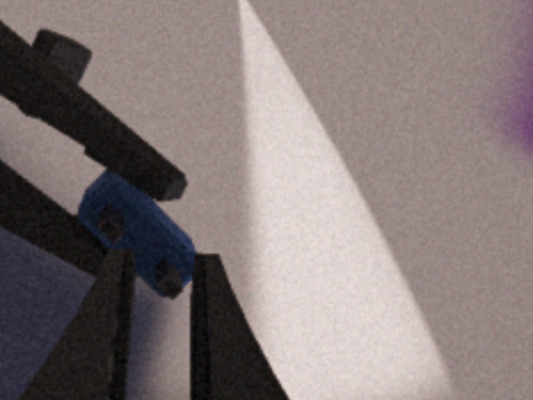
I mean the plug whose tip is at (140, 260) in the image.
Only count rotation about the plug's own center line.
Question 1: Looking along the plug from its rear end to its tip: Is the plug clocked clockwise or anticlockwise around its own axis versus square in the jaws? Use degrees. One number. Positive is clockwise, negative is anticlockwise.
-20.6
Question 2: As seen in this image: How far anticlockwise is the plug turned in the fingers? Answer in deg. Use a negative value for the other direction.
-20.6
